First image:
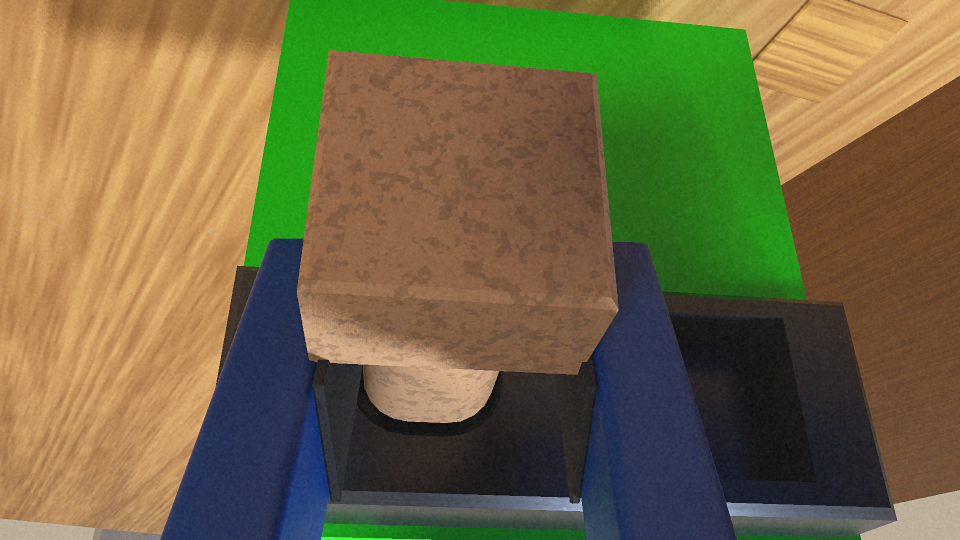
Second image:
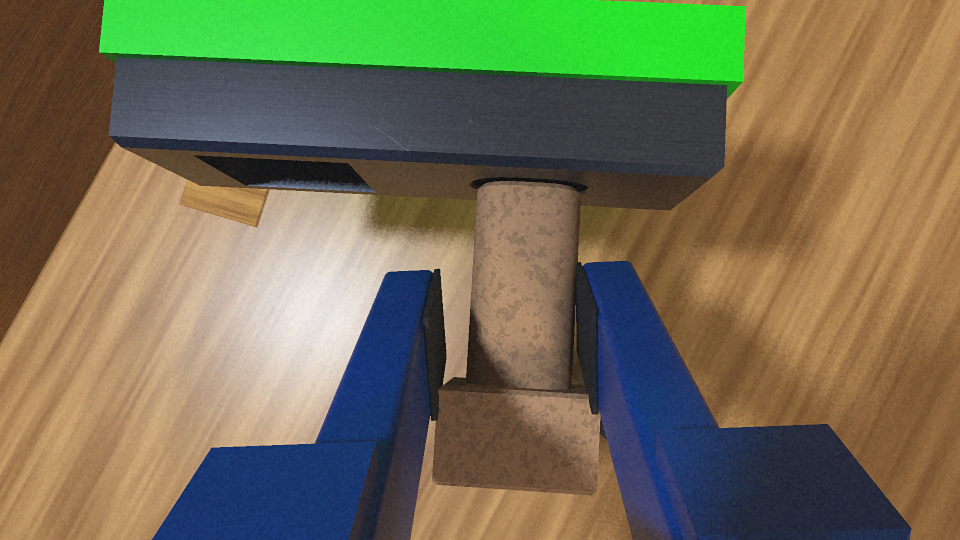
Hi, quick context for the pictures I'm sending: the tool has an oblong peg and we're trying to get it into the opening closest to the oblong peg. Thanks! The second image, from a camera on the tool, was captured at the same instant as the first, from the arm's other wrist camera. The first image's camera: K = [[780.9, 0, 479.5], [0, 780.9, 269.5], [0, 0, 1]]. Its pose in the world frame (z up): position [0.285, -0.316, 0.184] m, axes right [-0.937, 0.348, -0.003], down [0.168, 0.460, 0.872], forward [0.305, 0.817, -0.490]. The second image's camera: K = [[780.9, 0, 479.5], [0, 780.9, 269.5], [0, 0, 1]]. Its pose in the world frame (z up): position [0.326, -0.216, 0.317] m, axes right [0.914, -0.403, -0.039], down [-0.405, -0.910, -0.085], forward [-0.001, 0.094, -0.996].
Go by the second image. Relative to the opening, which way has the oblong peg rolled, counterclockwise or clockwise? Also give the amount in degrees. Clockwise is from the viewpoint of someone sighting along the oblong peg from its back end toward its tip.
0 degrees

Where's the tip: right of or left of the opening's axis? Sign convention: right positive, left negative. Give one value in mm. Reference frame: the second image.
0

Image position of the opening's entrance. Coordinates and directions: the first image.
(427, 378)

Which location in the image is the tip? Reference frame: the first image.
(428, 378)

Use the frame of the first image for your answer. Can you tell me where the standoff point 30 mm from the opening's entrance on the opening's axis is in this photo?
(438, 311)

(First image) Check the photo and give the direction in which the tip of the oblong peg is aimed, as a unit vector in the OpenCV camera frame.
[-0.12, 0.49, 0.86]

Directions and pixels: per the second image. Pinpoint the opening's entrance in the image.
(530, 187)

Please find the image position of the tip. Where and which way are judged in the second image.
(529, 188)

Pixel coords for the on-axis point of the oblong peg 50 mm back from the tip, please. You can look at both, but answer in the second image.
(518, 394)

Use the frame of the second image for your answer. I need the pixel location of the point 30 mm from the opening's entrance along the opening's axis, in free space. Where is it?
(523, 310)

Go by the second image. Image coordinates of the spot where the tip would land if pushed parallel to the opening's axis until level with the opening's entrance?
(529, 187)

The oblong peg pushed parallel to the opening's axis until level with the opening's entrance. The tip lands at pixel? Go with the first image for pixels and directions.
(428, 378)

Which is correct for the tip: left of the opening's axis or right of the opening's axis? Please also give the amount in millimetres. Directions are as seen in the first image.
0 mm
